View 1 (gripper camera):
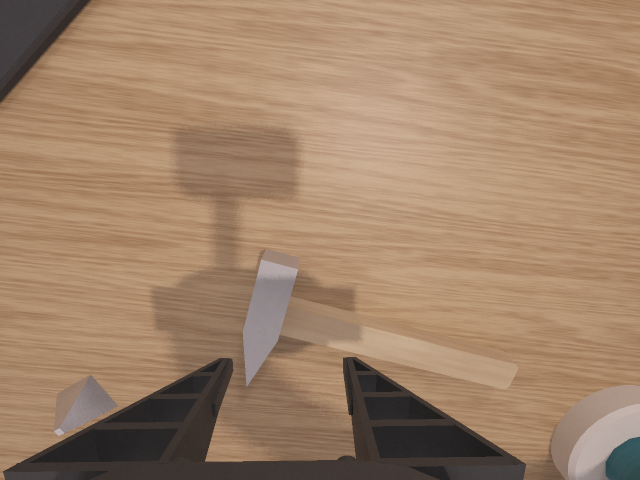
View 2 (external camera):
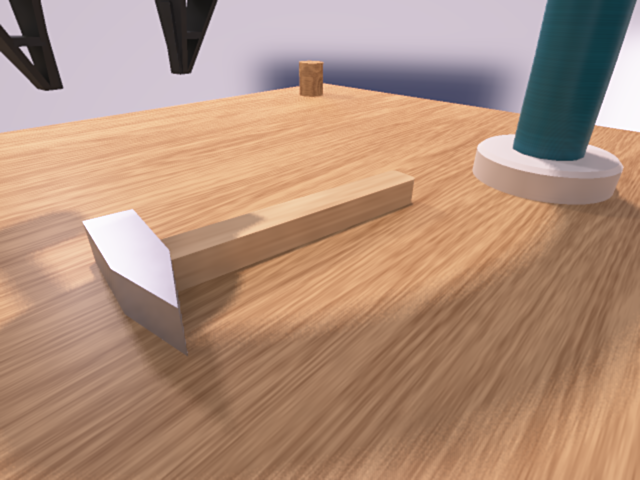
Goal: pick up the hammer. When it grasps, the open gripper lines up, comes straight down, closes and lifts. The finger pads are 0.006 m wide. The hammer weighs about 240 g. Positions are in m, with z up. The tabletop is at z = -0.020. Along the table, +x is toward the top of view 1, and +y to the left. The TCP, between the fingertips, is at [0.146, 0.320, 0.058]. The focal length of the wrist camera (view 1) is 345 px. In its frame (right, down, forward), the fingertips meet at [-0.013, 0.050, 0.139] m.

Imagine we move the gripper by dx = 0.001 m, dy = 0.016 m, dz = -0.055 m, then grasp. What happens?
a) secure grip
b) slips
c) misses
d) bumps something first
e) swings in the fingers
c

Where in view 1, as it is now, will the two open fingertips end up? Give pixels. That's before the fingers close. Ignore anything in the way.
[226, 303] and [305, 302]
